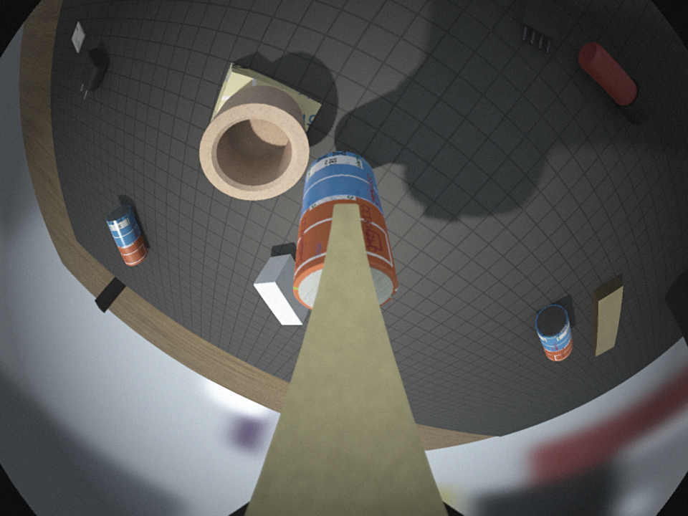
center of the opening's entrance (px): [253, 156]
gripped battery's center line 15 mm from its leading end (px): [341, 200]
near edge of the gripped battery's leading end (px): [340, 150]
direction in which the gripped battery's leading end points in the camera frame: [-0.05, -0.79, 0.61]
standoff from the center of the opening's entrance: 6.0 mm
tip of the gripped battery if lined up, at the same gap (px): [252, 163]
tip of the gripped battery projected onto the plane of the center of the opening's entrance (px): [337, 174]

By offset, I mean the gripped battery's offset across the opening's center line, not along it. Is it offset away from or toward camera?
Away

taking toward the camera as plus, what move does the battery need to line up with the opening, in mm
+16.1 mm

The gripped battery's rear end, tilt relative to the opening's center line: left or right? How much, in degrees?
left, 9 degrees

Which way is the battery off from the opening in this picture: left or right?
right
